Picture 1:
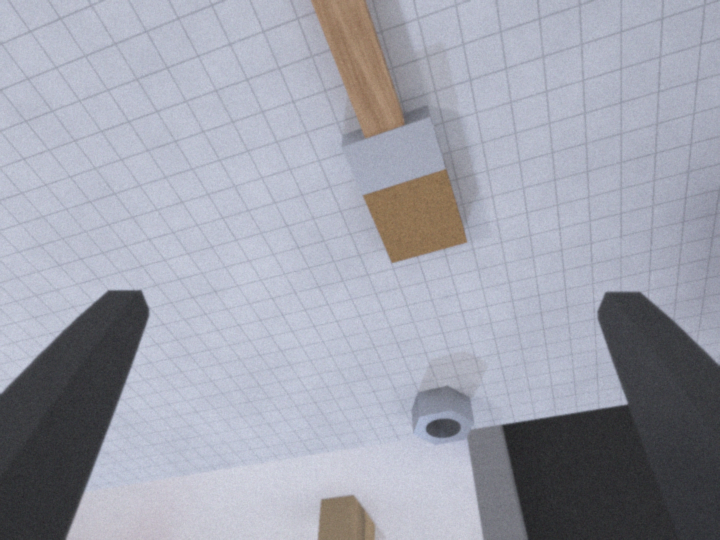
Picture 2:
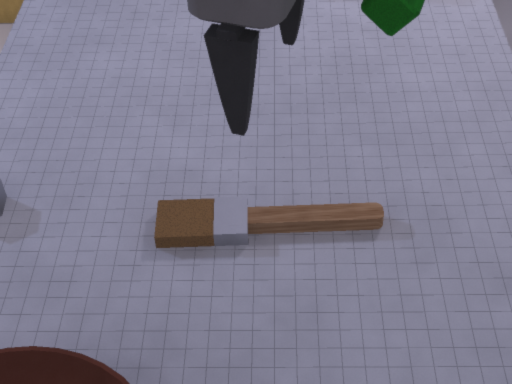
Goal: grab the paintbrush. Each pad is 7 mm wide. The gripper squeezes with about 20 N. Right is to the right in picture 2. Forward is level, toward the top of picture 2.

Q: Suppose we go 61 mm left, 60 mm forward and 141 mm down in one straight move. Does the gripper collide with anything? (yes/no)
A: yes
